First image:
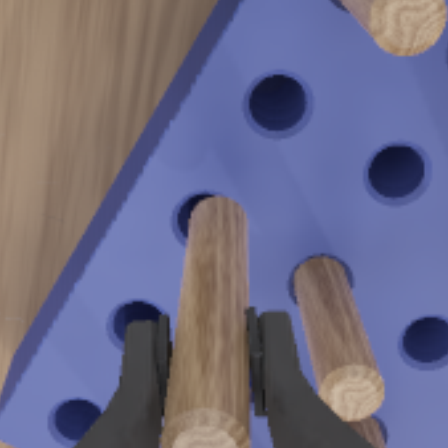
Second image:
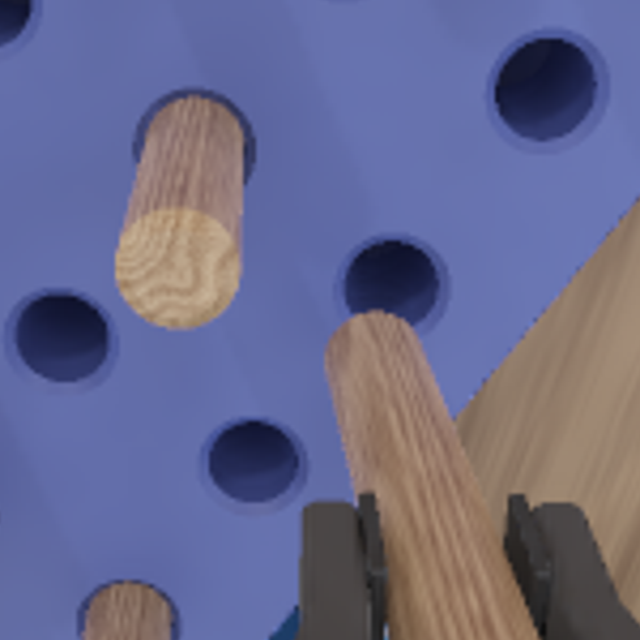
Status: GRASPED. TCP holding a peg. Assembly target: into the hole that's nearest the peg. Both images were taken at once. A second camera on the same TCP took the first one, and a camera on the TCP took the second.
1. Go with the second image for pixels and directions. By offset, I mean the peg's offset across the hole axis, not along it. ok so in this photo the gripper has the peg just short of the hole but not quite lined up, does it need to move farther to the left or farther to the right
farther to the right

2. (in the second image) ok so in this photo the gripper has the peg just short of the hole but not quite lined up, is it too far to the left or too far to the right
too far to the left

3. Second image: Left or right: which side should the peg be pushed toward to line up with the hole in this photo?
right

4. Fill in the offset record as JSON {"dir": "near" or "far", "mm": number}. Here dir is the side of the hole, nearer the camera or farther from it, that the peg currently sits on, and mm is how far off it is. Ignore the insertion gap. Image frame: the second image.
{"dir": "far", "mm": 3.4}

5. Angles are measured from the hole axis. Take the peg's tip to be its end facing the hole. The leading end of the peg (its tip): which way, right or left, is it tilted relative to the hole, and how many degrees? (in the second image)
Left, 3°

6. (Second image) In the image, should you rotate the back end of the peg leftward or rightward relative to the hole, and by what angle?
Leftward, 3°

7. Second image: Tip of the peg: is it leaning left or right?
Left.
